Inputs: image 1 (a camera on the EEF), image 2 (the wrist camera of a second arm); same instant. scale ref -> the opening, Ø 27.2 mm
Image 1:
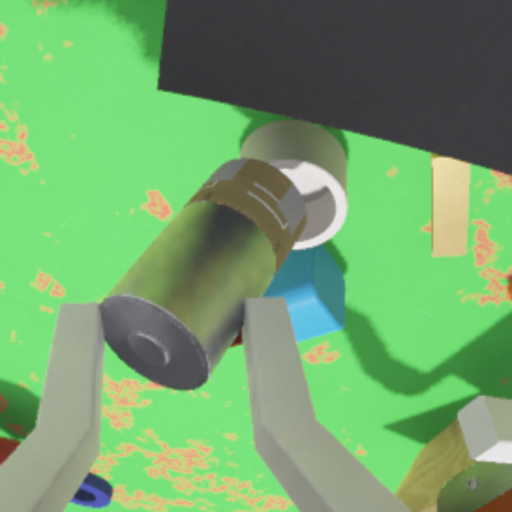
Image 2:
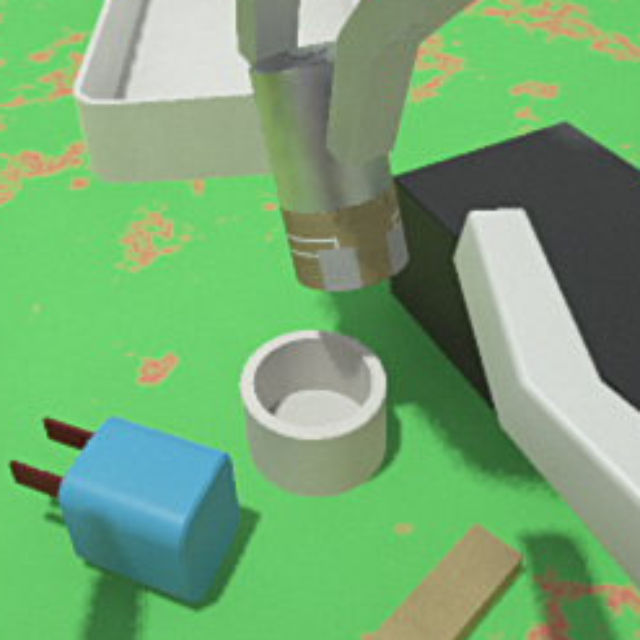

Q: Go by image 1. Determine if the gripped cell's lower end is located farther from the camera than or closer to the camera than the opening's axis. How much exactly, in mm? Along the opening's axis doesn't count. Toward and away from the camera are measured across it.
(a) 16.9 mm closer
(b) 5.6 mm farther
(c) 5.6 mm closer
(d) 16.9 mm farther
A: a
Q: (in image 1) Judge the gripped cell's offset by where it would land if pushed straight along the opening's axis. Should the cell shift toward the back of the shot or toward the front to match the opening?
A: Toward the back
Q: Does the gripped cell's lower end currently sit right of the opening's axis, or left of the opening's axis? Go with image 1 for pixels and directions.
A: left
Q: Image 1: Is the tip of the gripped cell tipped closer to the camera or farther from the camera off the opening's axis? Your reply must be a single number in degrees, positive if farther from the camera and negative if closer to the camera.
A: 1
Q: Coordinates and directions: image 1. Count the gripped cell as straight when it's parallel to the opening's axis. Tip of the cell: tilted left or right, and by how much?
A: Right by 19°
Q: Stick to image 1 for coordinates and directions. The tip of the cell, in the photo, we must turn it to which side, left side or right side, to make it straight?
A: left
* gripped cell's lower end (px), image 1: [257, 203]
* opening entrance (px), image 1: [288, 207]
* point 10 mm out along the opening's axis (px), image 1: [286, 231]
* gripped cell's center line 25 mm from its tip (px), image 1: [210, 266]
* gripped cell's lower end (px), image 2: [351, 266]
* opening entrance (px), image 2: [312, 380]
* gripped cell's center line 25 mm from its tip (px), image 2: [329, 164]
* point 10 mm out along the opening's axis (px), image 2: [310, 348]
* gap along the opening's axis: 19.8 mm
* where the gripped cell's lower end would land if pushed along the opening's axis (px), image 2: [353, 330]
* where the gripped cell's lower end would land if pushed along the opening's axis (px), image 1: [265, 155]
